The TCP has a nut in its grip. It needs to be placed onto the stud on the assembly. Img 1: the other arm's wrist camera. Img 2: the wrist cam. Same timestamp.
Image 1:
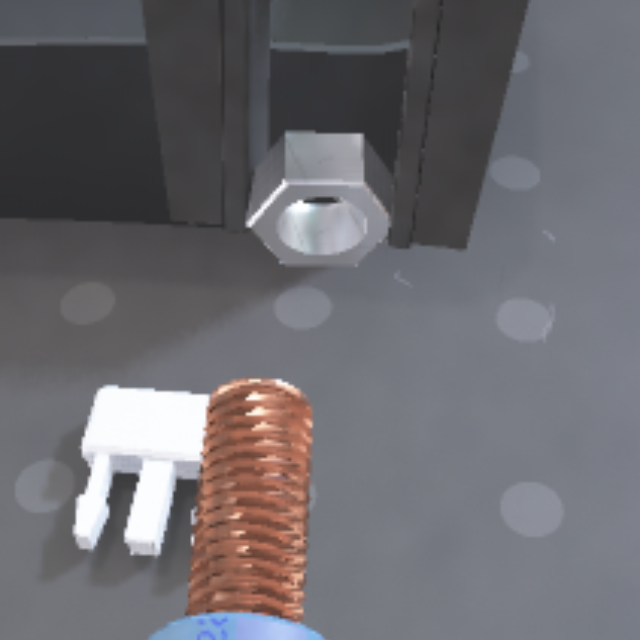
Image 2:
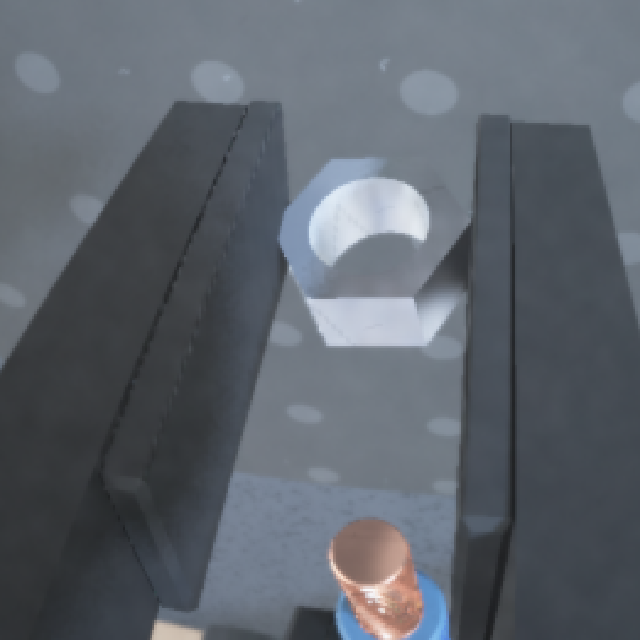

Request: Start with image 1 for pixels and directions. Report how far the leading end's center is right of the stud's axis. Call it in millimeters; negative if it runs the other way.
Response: 4
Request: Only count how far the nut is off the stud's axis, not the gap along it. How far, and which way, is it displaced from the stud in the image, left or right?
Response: 4 mm right
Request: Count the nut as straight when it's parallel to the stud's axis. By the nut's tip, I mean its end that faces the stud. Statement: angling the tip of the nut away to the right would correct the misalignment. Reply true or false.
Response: false
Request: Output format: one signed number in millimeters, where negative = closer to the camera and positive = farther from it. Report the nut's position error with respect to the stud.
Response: 11
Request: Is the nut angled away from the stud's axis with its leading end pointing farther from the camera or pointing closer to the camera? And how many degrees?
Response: farther, 5 deg
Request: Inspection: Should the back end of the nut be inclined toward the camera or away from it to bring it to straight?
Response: The back end should be inclined 5° away from the camera.
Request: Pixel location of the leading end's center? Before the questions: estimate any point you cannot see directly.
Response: [322, 226]
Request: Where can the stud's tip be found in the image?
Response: [259, 407]
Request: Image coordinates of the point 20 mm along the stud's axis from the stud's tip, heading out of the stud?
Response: [275, 218]
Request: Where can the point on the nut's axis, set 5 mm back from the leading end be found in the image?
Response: [321, 189]
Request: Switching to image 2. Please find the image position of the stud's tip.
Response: [368, 551]
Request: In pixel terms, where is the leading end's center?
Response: [384, 277]
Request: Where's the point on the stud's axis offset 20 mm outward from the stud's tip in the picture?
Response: [335, 459]
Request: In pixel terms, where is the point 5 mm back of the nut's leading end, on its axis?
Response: [373, 239]
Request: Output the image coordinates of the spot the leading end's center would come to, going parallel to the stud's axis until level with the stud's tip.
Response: [417, 459]
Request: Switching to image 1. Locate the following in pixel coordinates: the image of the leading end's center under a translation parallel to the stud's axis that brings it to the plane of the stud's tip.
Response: [310, 488]
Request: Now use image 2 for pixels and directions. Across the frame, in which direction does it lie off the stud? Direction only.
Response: right
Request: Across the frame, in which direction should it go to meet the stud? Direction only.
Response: left
